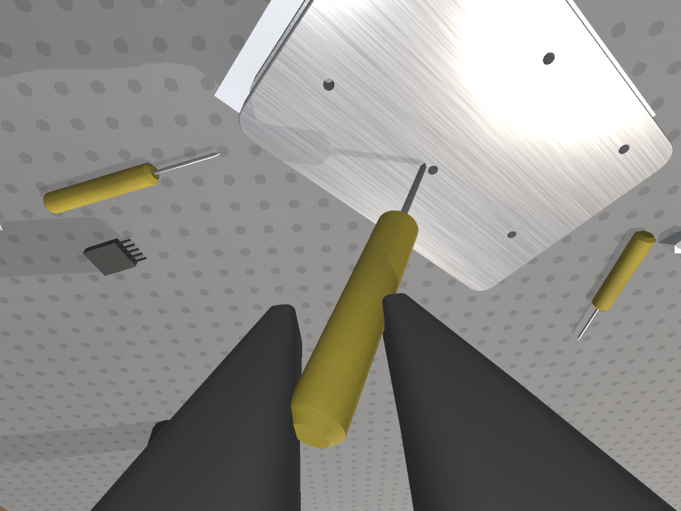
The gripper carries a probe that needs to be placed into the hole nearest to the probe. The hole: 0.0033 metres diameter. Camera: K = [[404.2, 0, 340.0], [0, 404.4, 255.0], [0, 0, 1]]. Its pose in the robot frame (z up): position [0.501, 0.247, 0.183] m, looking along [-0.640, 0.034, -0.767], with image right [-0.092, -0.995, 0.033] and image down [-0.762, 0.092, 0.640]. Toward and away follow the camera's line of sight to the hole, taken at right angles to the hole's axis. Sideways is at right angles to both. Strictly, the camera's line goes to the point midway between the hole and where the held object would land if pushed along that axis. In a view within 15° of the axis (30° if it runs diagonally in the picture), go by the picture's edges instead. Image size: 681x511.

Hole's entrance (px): [432, 170]
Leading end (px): [425, 163]
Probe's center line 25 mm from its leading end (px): [407, 204]
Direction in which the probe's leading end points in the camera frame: [0.34, -0.62, 0.71]
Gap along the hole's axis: 0 mm
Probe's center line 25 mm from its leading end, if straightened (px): [442, 205]
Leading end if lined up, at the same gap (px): [433, 170]
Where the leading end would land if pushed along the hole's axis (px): [424, 162]
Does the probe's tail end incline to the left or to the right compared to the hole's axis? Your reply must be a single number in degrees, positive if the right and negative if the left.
-20
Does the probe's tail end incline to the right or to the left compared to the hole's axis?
Left
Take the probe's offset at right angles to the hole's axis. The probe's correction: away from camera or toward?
Away from the camera.
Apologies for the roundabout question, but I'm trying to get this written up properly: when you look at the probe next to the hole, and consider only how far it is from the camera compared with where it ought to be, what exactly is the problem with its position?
It's too close to the camera
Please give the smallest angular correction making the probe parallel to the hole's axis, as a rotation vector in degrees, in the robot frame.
[22, -1, 0]
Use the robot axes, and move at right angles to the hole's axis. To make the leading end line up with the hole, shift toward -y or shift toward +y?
-y
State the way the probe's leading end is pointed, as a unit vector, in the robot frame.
[-0.01, -0.37, -0.93]
